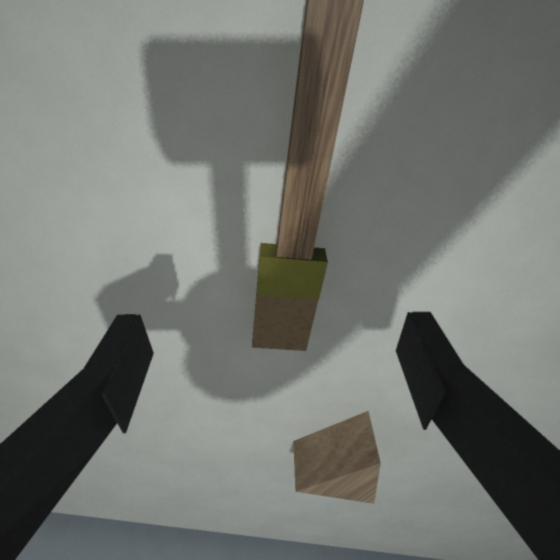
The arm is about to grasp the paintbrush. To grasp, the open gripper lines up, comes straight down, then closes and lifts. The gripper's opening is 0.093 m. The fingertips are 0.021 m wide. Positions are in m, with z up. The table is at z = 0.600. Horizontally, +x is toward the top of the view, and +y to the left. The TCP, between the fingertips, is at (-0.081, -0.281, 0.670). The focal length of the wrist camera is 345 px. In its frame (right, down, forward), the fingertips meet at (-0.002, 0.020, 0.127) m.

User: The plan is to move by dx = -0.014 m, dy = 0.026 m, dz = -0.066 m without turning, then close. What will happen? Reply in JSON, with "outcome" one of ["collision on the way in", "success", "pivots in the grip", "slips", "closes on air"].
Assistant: {"outcome": "collision on the way in"}

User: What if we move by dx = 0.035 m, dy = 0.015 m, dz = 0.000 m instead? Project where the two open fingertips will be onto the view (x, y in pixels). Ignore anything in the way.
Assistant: (72, 256) and (378, 254)

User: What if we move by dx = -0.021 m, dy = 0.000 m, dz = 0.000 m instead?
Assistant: (160, 370) and (389, 368)

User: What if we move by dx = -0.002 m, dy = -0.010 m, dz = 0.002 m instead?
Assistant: (176, 342) and (430, 340)

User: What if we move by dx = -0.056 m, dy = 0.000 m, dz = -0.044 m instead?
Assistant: (193, 344) and (357, 343)
